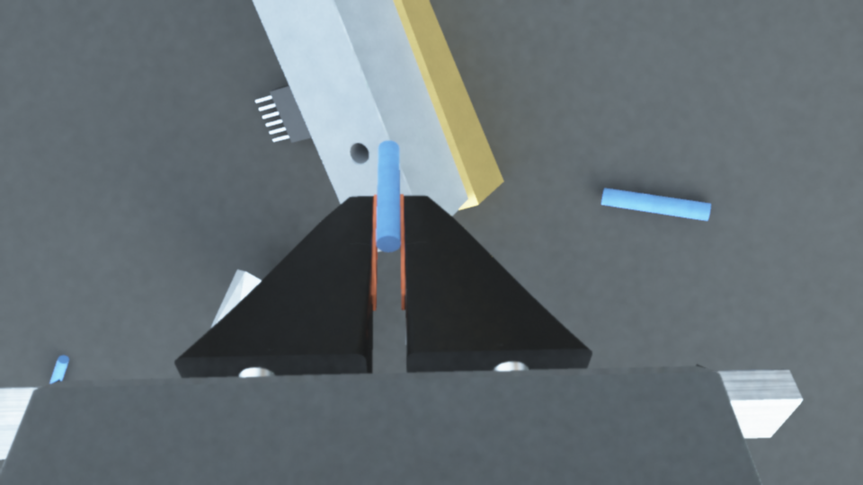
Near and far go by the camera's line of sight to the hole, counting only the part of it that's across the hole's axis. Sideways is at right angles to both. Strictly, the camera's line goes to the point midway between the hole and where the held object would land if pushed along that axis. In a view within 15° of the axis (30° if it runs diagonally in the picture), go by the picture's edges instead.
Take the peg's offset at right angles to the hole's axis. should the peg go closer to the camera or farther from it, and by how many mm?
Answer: farther from the camera, 9.0 mm
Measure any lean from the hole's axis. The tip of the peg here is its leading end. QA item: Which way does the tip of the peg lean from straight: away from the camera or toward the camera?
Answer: The tip leans 7° away from the camera.
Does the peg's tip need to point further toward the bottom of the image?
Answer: Yes
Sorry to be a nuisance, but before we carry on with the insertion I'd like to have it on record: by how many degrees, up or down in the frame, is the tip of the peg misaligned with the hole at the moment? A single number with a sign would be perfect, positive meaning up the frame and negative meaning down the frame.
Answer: +33°
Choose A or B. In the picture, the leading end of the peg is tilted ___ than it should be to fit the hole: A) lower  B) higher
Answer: B
